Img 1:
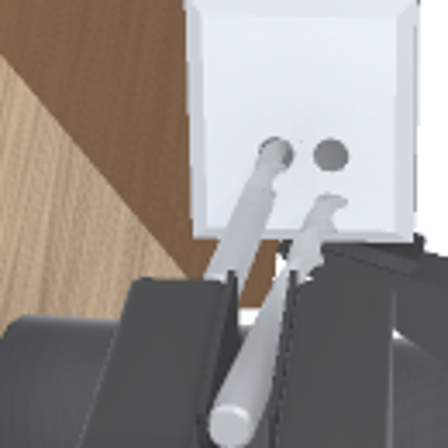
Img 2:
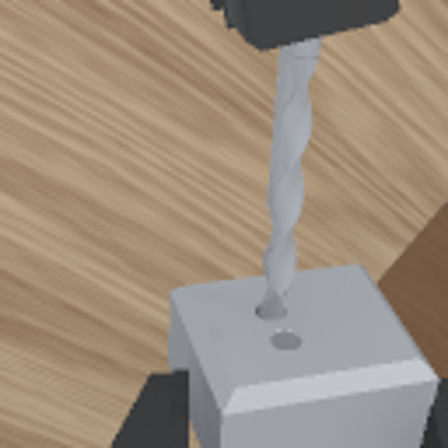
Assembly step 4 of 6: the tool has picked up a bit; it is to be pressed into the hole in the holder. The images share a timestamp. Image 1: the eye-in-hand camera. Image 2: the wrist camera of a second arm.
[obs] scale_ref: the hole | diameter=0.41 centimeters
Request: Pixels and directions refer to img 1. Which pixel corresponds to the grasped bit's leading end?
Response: (331, 201)
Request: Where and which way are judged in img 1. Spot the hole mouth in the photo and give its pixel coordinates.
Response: (330, 155)
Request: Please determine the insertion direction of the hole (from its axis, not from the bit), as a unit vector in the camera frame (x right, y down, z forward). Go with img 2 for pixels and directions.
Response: [-0.02, 0.74, 0.67]
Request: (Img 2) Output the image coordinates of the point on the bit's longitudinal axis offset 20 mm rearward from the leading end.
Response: (293, 144)
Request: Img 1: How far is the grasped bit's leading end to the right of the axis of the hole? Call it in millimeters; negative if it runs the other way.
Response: 1.5
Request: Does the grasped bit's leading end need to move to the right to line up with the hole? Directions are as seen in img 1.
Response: no
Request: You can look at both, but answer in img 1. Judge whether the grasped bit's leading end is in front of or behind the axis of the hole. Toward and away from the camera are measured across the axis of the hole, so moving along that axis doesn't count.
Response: behind
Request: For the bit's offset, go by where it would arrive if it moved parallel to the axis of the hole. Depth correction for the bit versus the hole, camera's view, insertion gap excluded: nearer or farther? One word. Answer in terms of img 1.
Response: nearer
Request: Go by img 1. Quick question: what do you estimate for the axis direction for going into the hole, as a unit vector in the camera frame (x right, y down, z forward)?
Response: [0.02, -0.29, 0.96]
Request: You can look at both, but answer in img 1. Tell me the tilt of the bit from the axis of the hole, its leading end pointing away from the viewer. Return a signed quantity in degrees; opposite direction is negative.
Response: 0.6
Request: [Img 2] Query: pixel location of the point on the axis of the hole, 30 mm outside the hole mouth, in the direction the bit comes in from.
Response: (308, 142)
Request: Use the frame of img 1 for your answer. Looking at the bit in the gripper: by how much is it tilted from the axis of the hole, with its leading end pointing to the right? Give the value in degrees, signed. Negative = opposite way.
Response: 3.2
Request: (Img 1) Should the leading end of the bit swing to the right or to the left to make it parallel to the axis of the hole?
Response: left
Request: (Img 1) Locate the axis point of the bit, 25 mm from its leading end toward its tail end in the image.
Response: (296, 280)
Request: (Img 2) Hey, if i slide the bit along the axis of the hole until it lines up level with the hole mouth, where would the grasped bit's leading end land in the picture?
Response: (272, 347)
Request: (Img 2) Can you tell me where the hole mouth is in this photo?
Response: (285, 340)
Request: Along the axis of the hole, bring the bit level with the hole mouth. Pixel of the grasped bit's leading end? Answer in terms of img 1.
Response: (338, 174)
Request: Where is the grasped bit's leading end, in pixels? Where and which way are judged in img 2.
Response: (278, 287)
